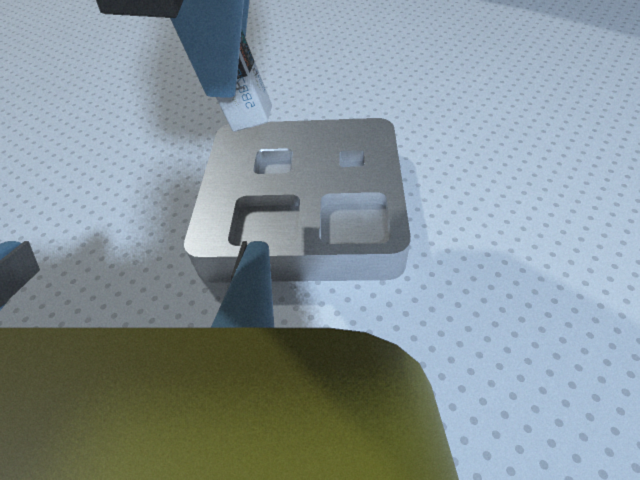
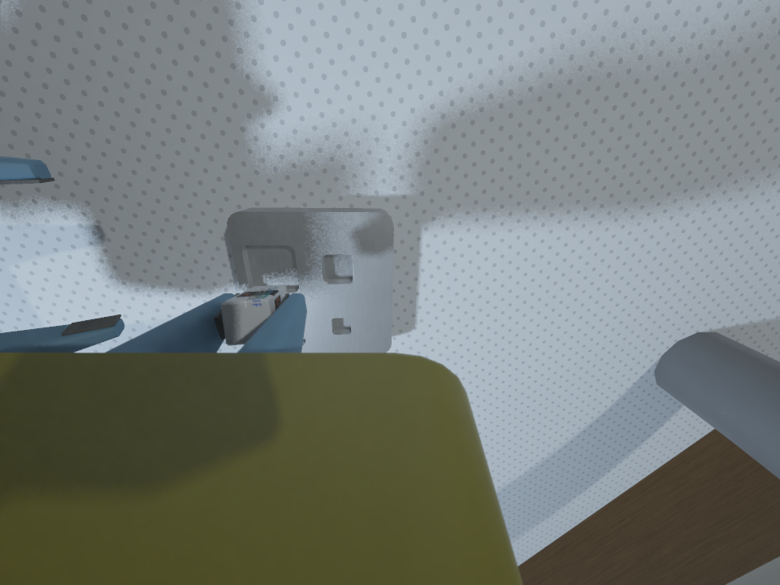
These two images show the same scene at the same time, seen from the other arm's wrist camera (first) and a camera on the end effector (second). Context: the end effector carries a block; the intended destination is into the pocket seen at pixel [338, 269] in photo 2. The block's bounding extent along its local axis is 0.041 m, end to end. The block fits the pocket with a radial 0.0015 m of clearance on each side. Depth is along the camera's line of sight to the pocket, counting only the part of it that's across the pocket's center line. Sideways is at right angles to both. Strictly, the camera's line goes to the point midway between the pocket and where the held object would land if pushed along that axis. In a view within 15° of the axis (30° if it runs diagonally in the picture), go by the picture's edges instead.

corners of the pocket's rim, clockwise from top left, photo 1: [258, 150], [292, 149], [289, 172], [253, 173]
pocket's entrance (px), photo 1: [273, 160]
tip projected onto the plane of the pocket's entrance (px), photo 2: [293, 271]
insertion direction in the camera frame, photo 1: [0.06, 0.63, 0.77]
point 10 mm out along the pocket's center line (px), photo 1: [270, 145]
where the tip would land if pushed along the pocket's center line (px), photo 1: [270, 198]

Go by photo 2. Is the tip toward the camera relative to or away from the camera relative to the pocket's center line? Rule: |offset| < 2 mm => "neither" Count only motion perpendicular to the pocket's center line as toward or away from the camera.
away
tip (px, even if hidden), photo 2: [271, 301]
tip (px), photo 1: [253, 119]
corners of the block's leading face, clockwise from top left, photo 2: [254, 287], [284, 286], [287, 313], [257, 316]

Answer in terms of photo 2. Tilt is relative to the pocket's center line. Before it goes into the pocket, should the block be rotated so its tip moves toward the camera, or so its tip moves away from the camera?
It should be rotated so its tip moves toward the camera.

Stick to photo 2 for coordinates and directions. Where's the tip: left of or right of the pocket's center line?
left

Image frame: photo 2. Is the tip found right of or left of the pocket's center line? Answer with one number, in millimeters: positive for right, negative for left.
-22.9
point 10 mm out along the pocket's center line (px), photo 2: [336, 274]

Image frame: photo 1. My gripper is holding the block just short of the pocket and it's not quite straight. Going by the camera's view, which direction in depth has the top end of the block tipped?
Away from the camera

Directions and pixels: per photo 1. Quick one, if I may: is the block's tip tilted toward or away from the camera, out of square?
Toward
